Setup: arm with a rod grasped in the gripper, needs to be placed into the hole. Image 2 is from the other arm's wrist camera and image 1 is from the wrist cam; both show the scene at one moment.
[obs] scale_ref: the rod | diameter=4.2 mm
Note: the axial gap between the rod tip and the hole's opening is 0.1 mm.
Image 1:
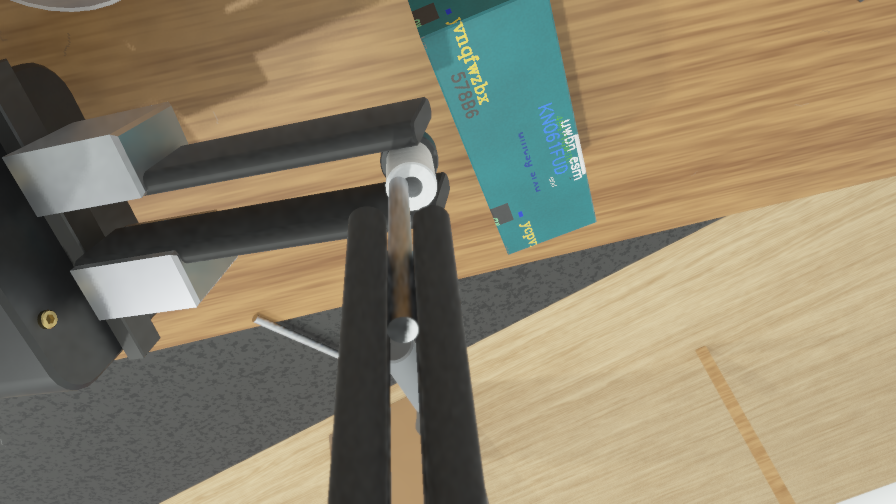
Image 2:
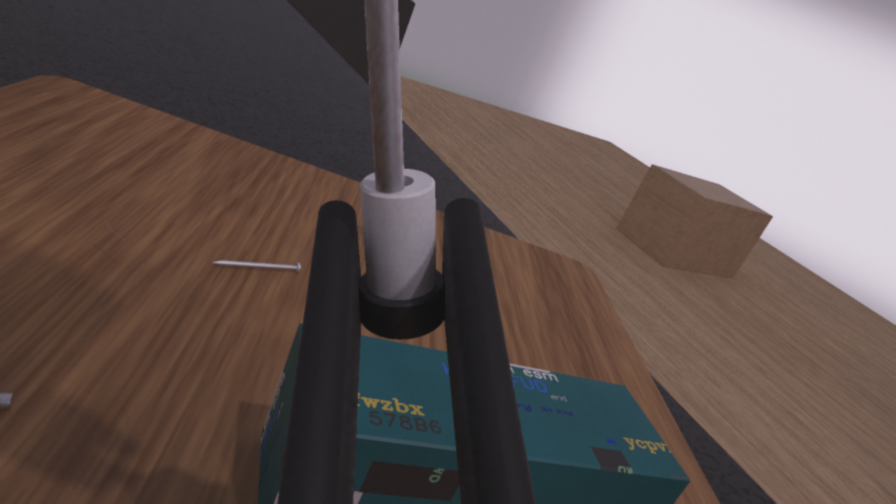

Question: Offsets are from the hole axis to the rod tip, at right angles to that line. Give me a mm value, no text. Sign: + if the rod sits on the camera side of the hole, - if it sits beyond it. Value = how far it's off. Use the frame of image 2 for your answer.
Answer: 2.6
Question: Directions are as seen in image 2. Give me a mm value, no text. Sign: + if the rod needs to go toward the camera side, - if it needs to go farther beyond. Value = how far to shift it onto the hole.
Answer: -2.6
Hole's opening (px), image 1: (411, 187)
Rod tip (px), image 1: (398, 185)
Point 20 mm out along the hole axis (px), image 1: (414, 224)
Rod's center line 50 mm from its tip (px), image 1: (401, 305)
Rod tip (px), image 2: (390, 187)
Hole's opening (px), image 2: (397, 181)
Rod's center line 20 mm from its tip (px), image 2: (383, 43)
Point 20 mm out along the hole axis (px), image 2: (391, 40)
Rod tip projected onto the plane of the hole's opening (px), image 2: (390, 188)
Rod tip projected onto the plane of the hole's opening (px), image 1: (398, 185)
